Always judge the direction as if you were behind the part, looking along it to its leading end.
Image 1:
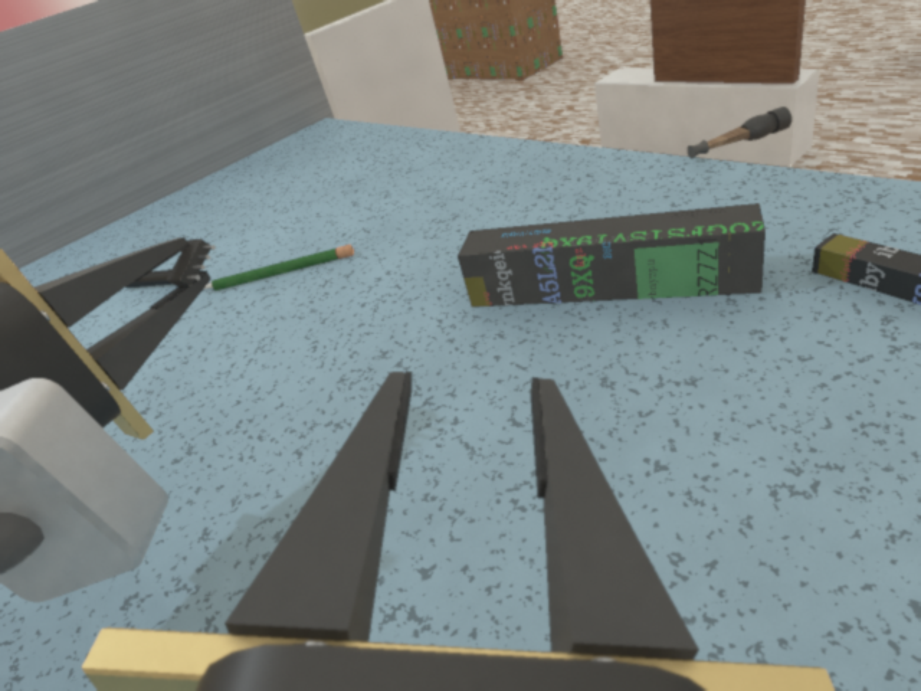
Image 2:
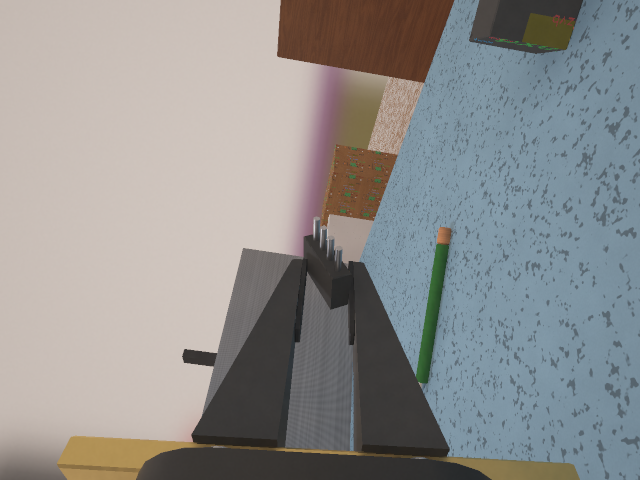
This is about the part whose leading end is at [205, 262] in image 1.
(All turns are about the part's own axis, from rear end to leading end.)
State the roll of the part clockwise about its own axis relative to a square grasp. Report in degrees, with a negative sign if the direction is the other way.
26
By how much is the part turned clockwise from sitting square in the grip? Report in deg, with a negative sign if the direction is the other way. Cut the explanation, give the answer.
26
